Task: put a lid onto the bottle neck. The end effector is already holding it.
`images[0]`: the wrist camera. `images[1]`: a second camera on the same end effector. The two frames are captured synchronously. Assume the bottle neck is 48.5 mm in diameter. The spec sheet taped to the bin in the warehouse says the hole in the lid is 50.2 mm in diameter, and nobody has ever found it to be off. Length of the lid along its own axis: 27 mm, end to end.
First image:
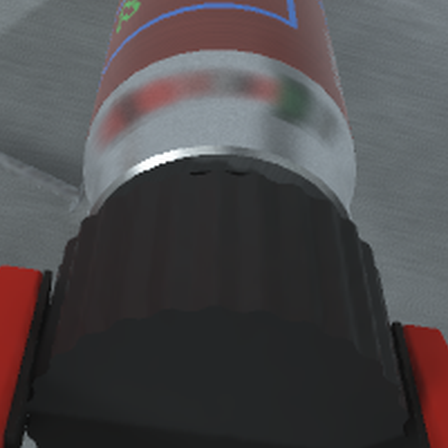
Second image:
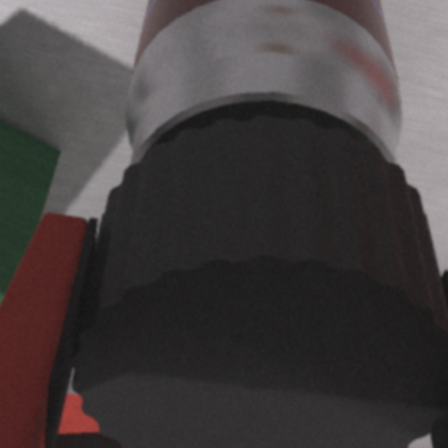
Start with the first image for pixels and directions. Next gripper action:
It's lined up and straight, so slide it straight on.
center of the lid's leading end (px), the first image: (217, 296)
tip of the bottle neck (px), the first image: (218, 258)
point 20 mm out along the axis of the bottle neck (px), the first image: (217, 347)
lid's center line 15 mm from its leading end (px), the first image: (216, 368)
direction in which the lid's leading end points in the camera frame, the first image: [0.03, -0.60, 0.80]
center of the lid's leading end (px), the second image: (263, 243)
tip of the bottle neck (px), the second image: (263, 206)
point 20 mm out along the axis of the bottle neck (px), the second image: (263, 297)
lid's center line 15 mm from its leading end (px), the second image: (264, 317)
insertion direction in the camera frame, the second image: [0.02, -0.61, 0.80]
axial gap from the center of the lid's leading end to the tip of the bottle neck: 8.9 mm
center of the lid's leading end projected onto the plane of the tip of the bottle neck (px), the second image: (263, 205)
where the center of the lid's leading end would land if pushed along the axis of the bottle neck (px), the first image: (218, 259)
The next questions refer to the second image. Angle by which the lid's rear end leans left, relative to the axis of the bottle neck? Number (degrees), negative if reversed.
0
